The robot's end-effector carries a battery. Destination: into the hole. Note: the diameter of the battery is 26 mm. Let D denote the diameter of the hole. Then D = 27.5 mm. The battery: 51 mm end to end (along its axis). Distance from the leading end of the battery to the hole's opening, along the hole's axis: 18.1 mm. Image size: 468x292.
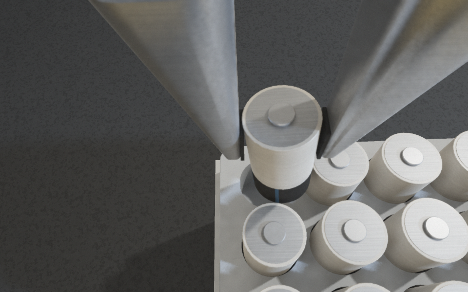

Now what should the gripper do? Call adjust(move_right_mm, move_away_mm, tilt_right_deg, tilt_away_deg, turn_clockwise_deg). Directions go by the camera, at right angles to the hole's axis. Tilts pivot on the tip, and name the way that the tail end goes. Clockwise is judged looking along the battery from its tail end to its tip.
adjust(-7.0, 3.1, 5, 1, 0)

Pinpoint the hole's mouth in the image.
[265, 182]

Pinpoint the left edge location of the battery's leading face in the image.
[254, 172]

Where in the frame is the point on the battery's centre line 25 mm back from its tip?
[281, 151]

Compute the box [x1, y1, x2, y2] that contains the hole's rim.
[239, 159, 292, 207]

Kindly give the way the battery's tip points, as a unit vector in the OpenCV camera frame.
[0.13, 0.48, 0.87]

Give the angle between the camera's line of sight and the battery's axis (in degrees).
23

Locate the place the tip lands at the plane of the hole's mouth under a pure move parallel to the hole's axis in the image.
[278, 190]
